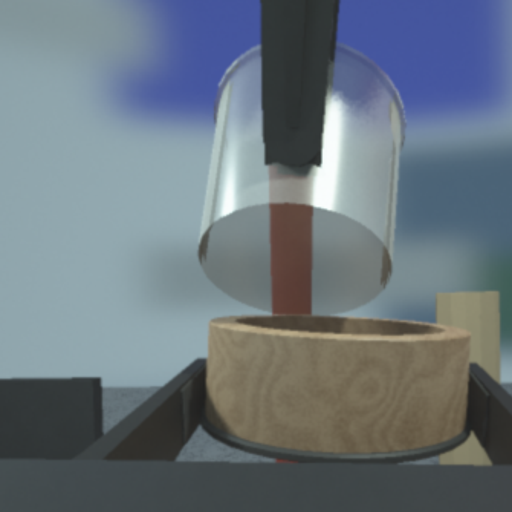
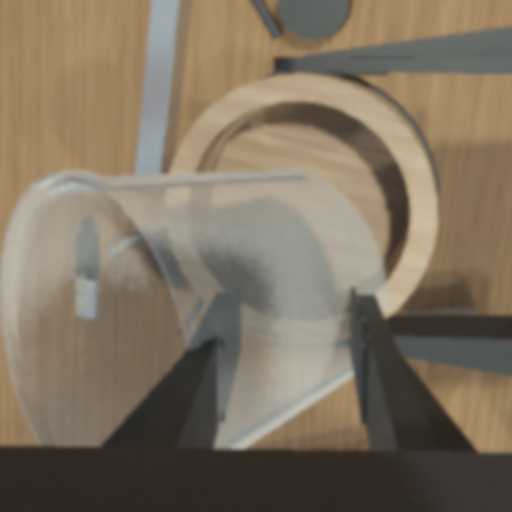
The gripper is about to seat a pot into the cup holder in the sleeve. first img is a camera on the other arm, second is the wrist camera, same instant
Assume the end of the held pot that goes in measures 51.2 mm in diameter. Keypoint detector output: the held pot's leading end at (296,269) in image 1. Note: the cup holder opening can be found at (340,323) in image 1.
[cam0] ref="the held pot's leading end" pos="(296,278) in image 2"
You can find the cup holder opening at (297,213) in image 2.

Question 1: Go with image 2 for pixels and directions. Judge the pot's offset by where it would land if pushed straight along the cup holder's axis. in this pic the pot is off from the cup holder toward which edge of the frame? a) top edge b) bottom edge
b
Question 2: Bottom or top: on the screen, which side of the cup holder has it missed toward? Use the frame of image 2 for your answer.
bottom
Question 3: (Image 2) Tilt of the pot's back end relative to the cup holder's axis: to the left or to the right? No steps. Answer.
Left
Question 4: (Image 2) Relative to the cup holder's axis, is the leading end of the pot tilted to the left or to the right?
Right
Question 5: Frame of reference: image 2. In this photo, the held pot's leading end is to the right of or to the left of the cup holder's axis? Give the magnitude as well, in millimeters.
Right, 2.1 mm
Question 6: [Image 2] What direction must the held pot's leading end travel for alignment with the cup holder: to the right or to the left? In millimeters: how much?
Left, 2.1 mm
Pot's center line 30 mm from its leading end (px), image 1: (305,187)
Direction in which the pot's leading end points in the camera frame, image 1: [-0.03, 0.86, -0.52]
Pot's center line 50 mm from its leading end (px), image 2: (111,336)
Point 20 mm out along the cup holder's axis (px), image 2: (283,231)
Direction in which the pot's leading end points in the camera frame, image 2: [0.66, -0.11, 0.74]
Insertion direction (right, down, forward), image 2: [0.15, -0.15, 0.98]
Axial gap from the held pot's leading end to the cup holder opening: 14.1 mm
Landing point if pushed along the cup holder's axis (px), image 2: (305,262)
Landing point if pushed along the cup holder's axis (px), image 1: (294,322)
